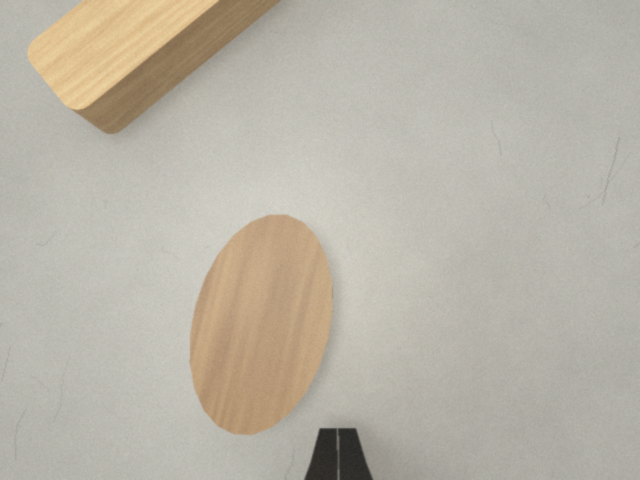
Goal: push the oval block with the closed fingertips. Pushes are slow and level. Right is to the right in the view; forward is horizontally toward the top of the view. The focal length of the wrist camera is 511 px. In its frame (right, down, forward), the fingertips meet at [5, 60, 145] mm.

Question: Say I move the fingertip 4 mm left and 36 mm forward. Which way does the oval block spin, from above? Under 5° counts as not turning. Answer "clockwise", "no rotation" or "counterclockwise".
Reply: counterclockwise

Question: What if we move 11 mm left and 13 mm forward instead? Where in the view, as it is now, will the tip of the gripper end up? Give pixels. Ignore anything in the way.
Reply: [299, 405]
